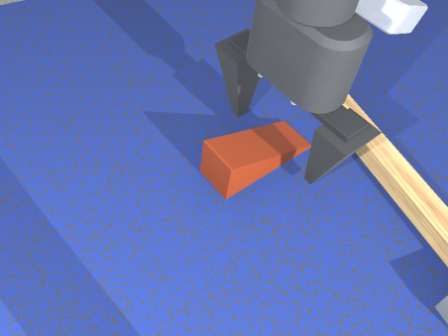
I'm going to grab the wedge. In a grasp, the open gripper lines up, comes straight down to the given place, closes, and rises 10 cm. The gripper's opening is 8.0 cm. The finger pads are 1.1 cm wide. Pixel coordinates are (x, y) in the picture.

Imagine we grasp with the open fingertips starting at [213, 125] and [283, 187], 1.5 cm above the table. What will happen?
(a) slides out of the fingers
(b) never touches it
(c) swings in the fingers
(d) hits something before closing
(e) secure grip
e
